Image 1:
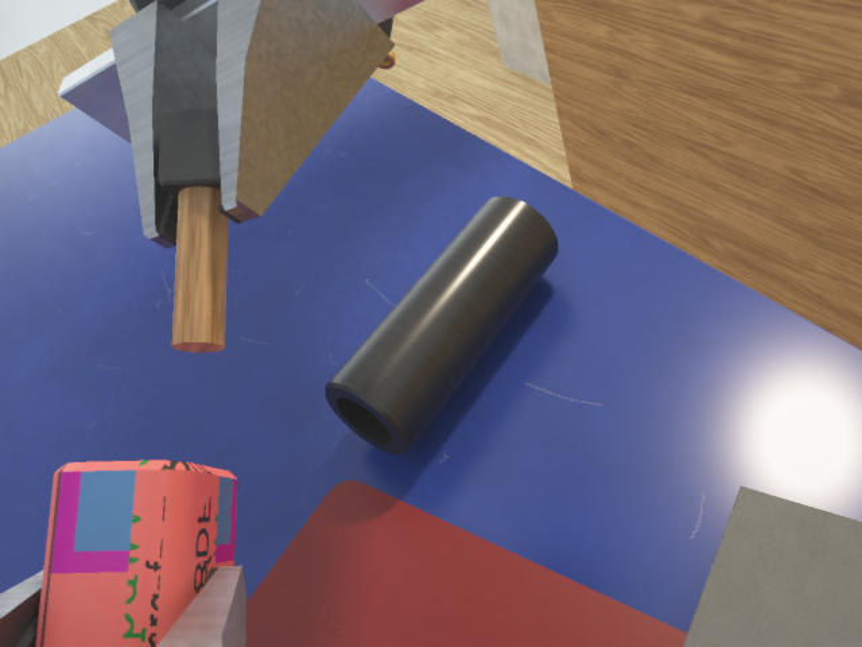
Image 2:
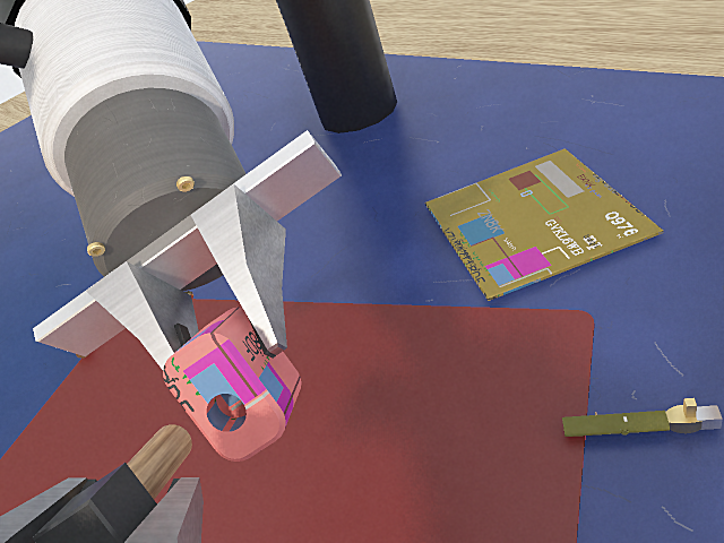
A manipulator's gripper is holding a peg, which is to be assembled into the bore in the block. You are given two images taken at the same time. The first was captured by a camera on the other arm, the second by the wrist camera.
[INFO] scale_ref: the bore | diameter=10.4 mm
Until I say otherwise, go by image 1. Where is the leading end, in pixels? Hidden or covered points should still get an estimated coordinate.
[198, 347]
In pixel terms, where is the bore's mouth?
[170, 469]
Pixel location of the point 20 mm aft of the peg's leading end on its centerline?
[202, 237]
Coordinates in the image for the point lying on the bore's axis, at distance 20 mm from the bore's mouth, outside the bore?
[178, 354]
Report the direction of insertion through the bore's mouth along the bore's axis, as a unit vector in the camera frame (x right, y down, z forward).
[0.02, 0.97, -0.26]
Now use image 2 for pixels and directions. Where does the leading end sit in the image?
[173, 442]
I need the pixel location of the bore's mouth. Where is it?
[226, 412]
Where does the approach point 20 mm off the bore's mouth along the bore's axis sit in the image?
[203, 446]
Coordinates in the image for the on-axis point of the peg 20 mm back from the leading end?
[137, 484]
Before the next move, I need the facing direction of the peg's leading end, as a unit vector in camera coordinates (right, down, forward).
[0.04, -0.13, 0.99]
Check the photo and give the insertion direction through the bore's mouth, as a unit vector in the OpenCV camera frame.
[0.04, -0.16, 0.99]
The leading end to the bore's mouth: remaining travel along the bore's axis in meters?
0.0201 m
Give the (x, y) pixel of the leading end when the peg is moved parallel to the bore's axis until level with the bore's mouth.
[199, 409]
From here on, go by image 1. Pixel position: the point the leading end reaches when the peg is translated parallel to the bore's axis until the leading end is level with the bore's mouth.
[191, 466]
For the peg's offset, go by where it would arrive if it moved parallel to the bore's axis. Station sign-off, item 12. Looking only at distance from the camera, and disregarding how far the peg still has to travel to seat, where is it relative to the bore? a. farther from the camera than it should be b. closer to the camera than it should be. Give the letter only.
b
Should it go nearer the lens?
No
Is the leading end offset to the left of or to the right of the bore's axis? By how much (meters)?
right, 0.0033 m
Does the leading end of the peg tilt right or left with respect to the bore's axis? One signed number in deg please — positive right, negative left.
1
